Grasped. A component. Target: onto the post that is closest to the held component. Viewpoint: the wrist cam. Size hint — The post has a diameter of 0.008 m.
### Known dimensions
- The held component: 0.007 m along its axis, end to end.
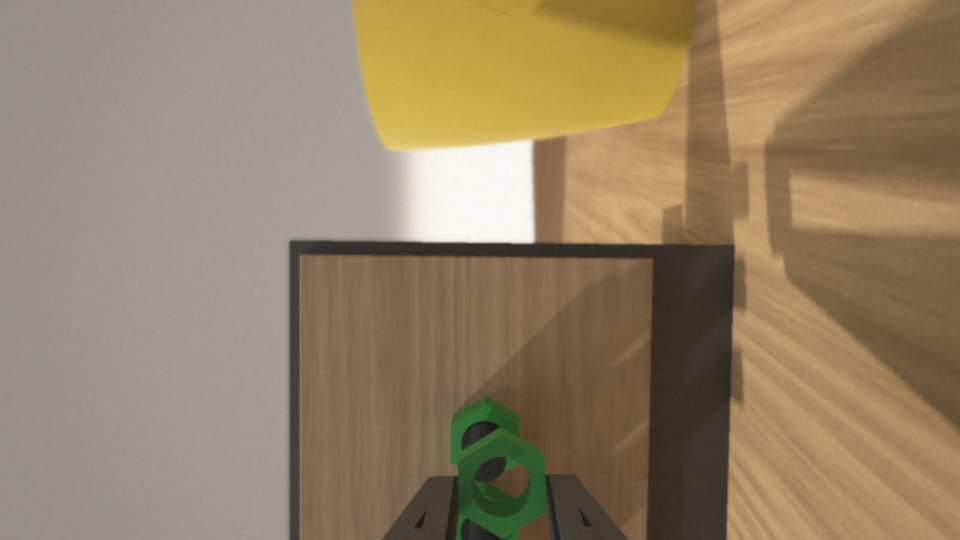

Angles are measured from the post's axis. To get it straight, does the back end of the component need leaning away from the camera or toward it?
Away from the camera
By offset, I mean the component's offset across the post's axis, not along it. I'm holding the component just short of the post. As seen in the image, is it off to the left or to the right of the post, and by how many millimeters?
To the right, 3.0 mm
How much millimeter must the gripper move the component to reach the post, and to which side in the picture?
3.0 mm to the left
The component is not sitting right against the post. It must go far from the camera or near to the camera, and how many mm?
Far from the camera, by 0.6 mm.
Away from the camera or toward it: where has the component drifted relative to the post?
Toward it
